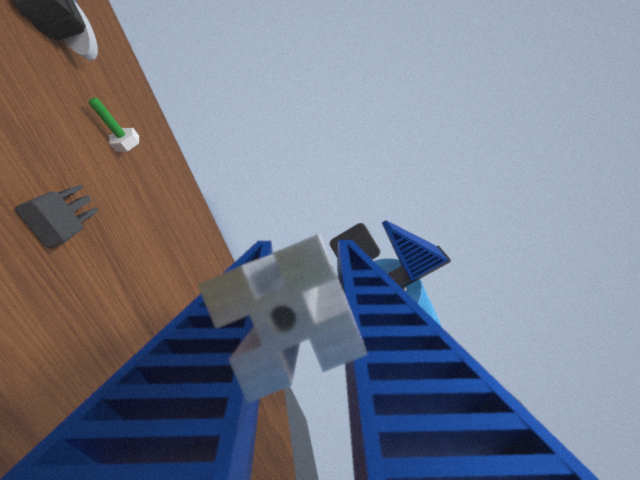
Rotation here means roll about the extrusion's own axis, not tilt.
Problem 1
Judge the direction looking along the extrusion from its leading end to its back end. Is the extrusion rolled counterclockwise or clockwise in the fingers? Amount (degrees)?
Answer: 22° clockwise
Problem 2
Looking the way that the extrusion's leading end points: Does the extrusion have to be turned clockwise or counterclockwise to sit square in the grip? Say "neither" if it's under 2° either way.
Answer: Clockwise
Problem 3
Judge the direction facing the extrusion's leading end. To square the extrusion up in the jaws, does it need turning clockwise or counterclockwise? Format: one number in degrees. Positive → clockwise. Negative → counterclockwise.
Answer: -22
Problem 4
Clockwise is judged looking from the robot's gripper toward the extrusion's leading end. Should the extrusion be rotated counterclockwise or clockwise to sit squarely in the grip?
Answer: Clockwise
